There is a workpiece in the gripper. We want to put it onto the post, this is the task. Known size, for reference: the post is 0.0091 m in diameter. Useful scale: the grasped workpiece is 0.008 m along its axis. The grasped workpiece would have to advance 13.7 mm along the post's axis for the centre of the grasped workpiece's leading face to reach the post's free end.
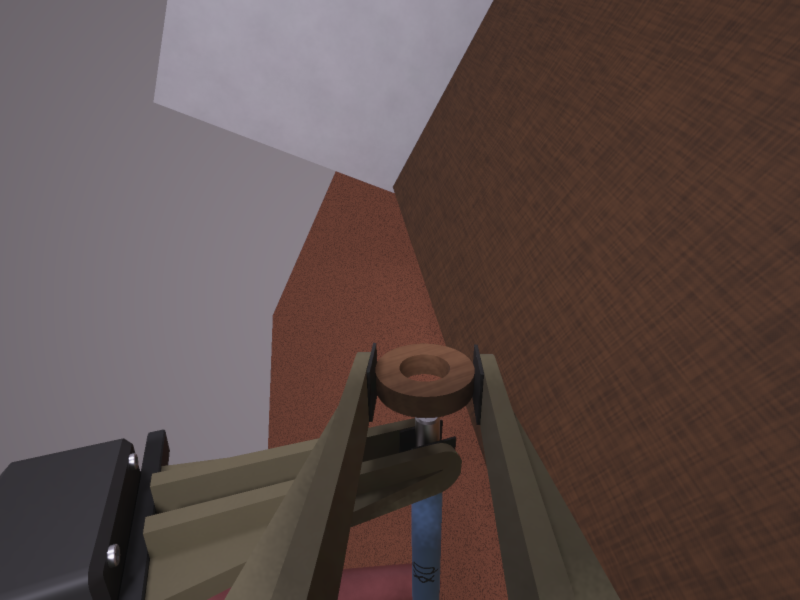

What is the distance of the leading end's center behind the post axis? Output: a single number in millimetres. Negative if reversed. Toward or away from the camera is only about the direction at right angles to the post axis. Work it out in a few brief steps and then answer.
Leading end at [424, 387], post at [427, 415]
Gap along the axis ≈ 13.7 mm
Pushed straight on, it lands at [424, 420]
Its miss has a component of 5.2 px toward the viewer
Scale that way ≈ 1.82 px/mm
Offset = 5.2 / 1.82 = 2.9 mm
So: -2.9
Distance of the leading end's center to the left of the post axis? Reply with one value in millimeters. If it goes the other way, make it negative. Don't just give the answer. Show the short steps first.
Leading end at [424, 387], post at [427, 415]
Gap along the axis ≈ 13.7 mm
Pushed straight on, it lands at [424, 420]
Its miss has a component of 3.2 px to the left
Scale that way ≈ 2.81 px/mm
Offset = 3.2 / 2.81 = 1.1 mm
So: 1.1
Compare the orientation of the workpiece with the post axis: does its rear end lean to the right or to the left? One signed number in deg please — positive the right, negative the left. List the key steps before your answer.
Leading end at [424, 387]
10 mm back along its center line: [424, 362]
If it were straight, that would be at [424, 362]
The difference has a component of 0.1 px to the left
At about 3.02 px/mm, that's 0.1 / 3.02 = 0.0 mm
Its rear end leans asin(0.0 / 10) = 0° that way
So: 0
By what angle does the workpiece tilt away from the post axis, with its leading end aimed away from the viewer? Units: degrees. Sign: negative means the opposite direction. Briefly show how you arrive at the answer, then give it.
If it were straight, the workpiece would be seen about 55° from end-on
It's seen about 56° from end-on
Its rear end leans 56 - 55 = 1° away from the viewer, so its leading end points toward the viewer
So: -1
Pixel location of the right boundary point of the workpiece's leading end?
[473, 388]
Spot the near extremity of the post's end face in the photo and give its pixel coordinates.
[427, 421]
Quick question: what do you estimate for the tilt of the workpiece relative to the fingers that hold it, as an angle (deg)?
91 degrees
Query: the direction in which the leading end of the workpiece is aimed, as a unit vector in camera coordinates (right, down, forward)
[0.02, 0.92, 0.39]
